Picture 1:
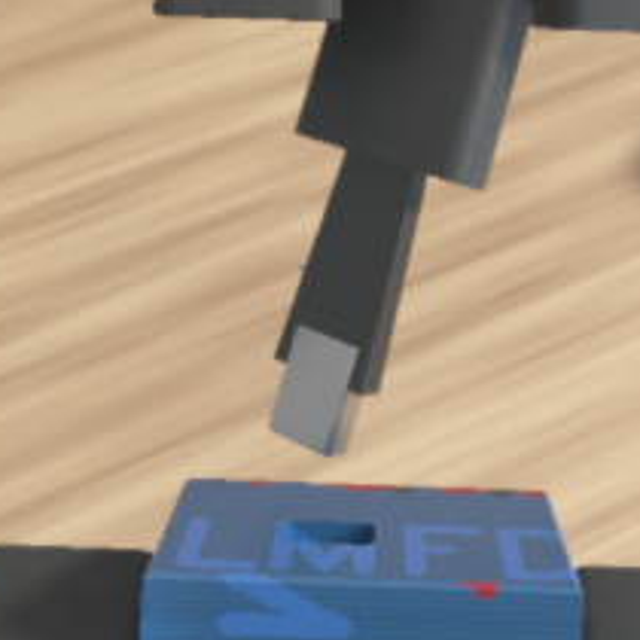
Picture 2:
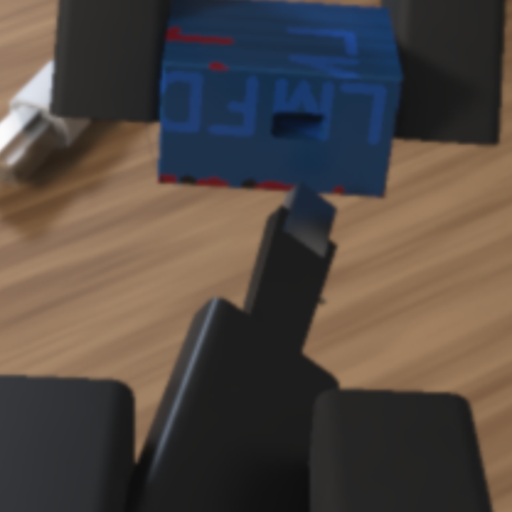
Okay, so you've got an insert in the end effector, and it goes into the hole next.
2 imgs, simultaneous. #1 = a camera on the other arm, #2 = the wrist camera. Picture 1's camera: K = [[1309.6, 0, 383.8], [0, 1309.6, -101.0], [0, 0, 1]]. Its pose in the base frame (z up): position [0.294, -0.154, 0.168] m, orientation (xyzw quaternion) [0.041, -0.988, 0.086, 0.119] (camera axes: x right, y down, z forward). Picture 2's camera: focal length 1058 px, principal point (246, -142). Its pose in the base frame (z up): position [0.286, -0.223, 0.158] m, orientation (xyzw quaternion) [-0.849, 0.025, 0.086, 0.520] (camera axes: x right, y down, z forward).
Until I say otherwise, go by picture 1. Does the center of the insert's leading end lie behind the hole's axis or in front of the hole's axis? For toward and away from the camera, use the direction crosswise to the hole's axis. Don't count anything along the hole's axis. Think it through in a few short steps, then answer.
Picture 1: tip at (306, 441), hole at (328, 532)
Picture 2: tip at (311, 201), hole at (299, 126)
Let g be the gap along the axis, d the offset away from picture 1's camera, and s the offset to the right in picture 1
s ≈ -1.8 mm
In picture 1 it looks 6.0 mm out along the axis: 0.94 g + 0.35 d = 6.0
In picture 2 it looks 8.5 mm out along the axis: 0.6 g + 0.8 d - 0.07 s = 8.5
Solving: g = 3.4 mm, d = 7.9 mm
Answer: behind
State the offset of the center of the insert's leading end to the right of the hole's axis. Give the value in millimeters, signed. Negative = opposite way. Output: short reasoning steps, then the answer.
Tip at (306, 441), hole at (328, 532)
Gap along the axis ≈ 3.4 mm
Pushed straight in, it lands at (304, 490)
Its miss has a component of 25.2 px to the left
Scale that way ≈ 14.12 px/mm
Offset = 25.2 / 14.12 = 1.8 mm
Answer: -1.8
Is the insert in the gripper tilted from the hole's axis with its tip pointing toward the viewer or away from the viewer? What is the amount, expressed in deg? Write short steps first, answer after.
If it were straight, the insert would be seen about 73° from end-on
It's seen about 77° from end-on
Its tail end leans 77 - 73 = 4° away from the viewer, so its tip points toward the viewer
Answer: toward, 4 deg
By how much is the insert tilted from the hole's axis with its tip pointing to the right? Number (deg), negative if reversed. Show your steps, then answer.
Tip at (306, 441)
30 mm back along its center line: (418, 51)
If it were straight, that would be at (322, 35)
The difference has a component of 97.1 px to the right
At about 12.97 px/mm, that's 97.1 / 12.97 = 7.5 mm
Its tail end leans asin(7.5 / 30) = 14° that way, so its tip points to the left
Answer: -14
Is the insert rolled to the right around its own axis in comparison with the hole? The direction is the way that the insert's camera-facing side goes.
no
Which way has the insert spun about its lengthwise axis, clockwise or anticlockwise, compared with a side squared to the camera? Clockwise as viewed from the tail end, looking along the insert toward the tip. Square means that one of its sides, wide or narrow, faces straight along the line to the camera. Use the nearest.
clockwise
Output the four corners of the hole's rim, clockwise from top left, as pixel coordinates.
(283, 520), (375, 523), (374, 545), (279, 542)
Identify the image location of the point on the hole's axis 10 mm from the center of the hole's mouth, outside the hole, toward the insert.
(334, 380)
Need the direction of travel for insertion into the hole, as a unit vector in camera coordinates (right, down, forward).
[-0.04, 1.00, -0.09]
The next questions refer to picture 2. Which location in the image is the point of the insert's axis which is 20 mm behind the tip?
(269, 341)
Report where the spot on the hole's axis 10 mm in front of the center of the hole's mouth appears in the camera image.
(301, 183)
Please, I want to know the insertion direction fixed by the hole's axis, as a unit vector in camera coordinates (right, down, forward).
[0.02, -0.38, 0.92]
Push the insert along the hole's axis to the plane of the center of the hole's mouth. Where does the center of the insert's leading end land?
(310, 181)
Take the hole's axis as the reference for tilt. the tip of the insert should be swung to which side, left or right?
left
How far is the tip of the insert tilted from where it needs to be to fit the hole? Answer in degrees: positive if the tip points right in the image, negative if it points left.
+15°
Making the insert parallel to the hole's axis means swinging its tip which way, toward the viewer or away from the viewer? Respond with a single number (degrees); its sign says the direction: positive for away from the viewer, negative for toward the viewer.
+2
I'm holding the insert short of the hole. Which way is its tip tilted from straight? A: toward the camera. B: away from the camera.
A
